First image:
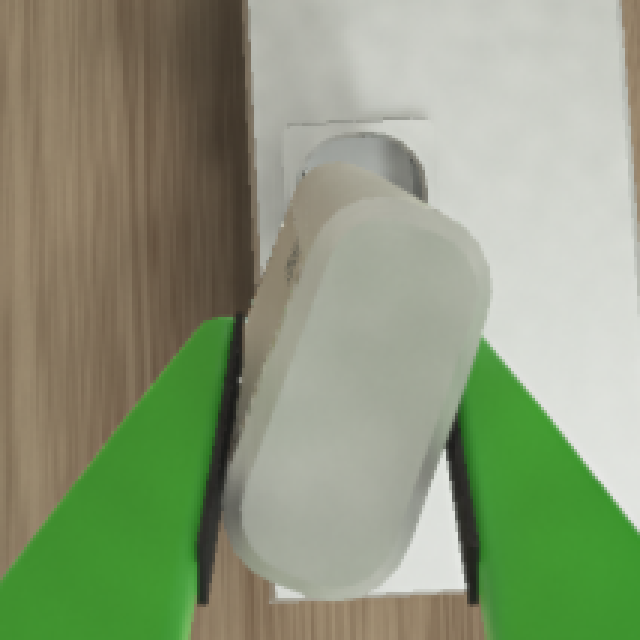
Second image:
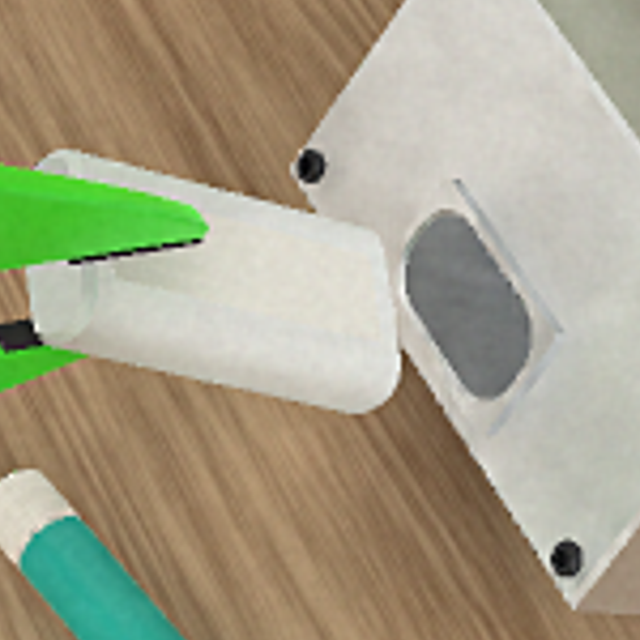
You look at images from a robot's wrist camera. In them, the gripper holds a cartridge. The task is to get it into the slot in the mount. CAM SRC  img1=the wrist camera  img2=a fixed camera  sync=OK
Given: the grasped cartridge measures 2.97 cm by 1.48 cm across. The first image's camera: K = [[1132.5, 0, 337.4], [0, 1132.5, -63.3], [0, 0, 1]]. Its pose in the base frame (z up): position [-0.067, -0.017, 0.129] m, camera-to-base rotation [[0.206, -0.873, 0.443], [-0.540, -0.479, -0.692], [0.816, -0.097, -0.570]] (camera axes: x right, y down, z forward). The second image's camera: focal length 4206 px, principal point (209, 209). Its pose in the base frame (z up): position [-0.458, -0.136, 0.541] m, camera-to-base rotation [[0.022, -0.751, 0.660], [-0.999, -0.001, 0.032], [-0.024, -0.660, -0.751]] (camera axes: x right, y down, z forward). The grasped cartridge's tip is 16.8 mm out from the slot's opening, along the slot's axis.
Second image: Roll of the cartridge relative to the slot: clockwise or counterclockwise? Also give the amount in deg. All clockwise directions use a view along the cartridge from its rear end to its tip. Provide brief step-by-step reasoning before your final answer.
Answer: Across its tip, its midline runs from (354, 244) to (378, 401)
Matched to the slot, that would run from (332, 264) to (401, 382)
So it's rolled about 24° clockwise
=> 24° clockwise
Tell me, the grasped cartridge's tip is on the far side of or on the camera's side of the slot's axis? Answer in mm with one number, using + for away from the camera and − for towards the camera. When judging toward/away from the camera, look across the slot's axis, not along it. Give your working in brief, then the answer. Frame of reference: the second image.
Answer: Tip at (366, 322), slot at (463, 305)
Gap along the axis ≈ 16.8 mm
Pushed straight in, it lands at (444, 332)
Its miss has a component of 16.2 px away from the camera
Scale that way ≈ 4.39 px/mm
Offset = 16.2 / 4.39 = 3.7 mm
=> +3.7
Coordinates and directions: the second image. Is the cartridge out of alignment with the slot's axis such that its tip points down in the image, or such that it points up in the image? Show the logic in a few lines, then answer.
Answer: Tip at (366, 322)
50 mm back along its center line: (122, 262)
If it were straight, that would be at (118, 291)
The difference has a component of 29.3 px up in the image
At about 6.78 px/mm, that's 29.3 / 6.78 = 4.3 mm
Its rear end leans asin(4.3 / 50) = 5° that way, so its tip points down in the image
=> Down
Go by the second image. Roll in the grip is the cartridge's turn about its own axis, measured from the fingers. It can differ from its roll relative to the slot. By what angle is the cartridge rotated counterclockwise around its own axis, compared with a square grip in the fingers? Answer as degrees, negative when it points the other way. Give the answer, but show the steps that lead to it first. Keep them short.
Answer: Across its tip, its midline runs from (354, 244) to (378, 401)
Square in the fingers, that would run from (334, 261) to (398, 385)
So it's rolled about 21° clockwise
=> -21
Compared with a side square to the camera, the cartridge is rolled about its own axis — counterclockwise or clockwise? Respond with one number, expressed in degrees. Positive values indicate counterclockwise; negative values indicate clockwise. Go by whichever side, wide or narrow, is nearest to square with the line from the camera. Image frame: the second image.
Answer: +32
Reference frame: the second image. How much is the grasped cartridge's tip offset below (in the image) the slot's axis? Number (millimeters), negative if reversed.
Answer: +4.5
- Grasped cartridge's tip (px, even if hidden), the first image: (322, 276)
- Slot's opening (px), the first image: (364, 250)
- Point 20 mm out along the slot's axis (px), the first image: (367, 279)
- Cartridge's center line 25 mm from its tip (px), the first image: (332, 309)
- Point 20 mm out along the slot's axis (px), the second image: (370, 293)
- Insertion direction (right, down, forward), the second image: [0.76, 0.11, 0.64]
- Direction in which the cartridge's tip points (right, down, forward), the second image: [0.74, 0.19, 0.64]
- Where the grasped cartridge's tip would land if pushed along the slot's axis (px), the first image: (324, 252)
